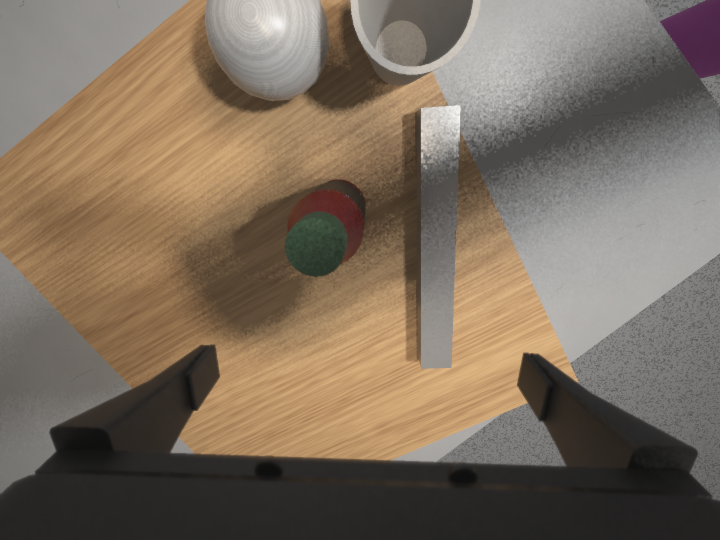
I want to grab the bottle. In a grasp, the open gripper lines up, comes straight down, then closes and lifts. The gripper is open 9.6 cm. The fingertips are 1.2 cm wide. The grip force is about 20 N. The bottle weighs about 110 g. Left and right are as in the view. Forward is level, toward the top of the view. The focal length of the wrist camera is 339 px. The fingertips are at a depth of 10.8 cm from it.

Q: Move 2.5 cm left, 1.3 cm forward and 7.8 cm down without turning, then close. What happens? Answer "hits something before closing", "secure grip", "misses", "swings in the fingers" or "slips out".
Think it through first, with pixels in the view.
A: Open fingertips: (230, 253) and (413, 256)
Their height above the table: 10.8 cm
Way in: clear.
The fingers overlap it by 1.9 cm from their tips.
Width at the pads: 2.6 cm
Once gripped, the pads press on it about 10° from head-on.
Weight: about 110 g
Center of mass: (331, 219), 0.9 cm horizontally from the middle of where it's gripped
The pads can hold that.
Answer: secure grip

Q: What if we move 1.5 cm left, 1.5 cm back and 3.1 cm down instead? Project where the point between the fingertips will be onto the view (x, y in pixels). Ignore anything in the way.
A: (333, 351)

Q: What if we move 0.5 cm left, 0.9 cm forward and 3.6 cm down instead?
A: (355, 293)
